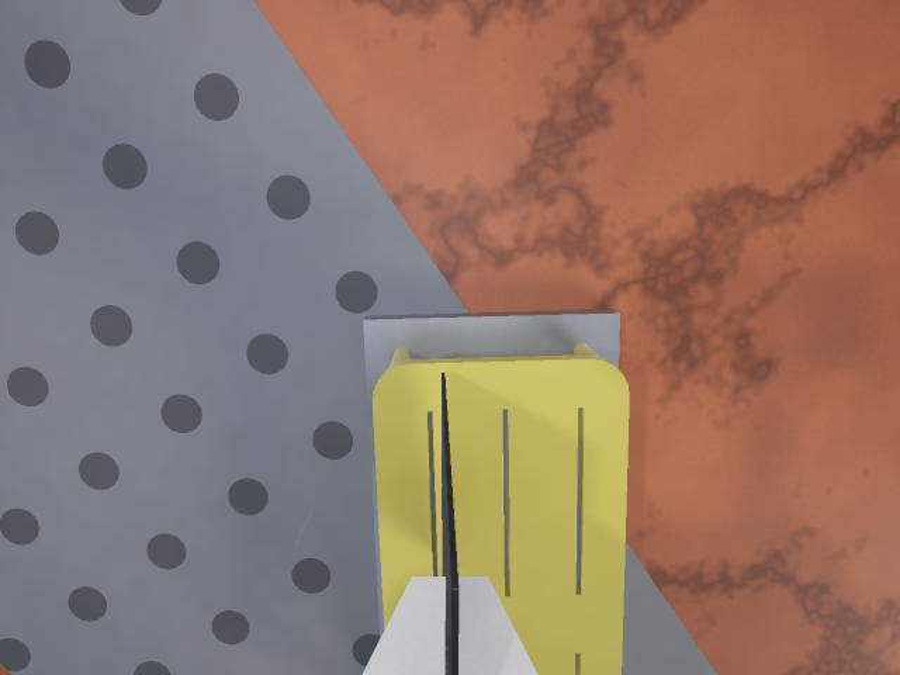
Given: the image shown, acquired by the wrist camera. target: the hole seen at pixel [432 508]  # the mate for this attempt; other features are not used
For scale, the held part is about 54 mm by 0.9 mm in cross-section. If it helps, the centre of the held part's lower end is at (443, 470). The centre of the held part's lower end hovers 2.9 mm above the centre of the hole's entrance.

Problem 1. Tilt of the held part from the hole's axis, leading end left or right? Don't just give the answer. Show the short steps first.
Leading end at (443, 470)
50 mm back along its center line: (448, 592)
If it were straight, that would be at (440, 577)
The difference has a component of 8.0 px right
At about 5.38 px/mm, that's 8.0 / 5.38 = 1.5 mm
Its rear end leans asin(1.5 / 50) = 2° that way, so its leading end points left
=> left
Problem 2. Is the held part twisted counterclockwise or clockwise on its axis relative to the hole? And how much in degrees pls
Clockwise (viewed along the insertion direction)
clockwise, 2°
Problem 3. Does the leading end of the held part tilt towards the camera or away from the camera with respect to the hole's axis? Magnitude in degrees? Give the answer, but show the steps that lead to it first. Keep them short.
Leading end at (443, 470)
50 mm back along its center line: (448, 592)
If it were straight, that would be at (440, 577)
The difference has a component of 14.6 px away from the camera
At about 4.88 px/mm, that's 14.6 / 4.88 = 3.0 mm
Its rear end leans asin(3.0 / 50) = 3° that way, so its leading end points towards the camera
=> towards, 3°
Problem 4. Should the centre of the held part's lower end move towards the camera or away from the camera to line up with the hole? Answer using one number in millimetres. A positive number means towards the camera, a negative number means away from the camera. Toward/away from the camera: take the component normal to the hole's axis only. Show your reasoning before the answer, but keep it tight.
Leading end at (443, 470), hole at (432, 508)
Gap along the axis ≈ 2.9 mm
Pushed straight in, it lands at (443, 465)
Its miss has a component of 42.5 px towards the camera
Scale that way ≈ 3.48 px/mm
Offset = 42.5 / 3.48 = 12.2 mm
=> -12.2
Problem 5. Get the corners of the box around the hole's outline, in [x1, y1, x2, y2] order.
[427, 415, 438, 595]
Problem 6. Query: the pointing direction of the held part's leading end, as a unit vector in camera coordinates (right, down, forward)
[-0.03, -0.25, 0.97]
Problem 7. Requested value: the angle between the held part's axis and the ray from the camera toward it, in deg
26°
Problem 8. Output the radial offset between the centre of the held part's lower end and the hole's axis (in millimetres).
12.4 mm
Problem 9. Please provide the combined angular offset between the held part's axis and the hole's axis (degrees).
4°
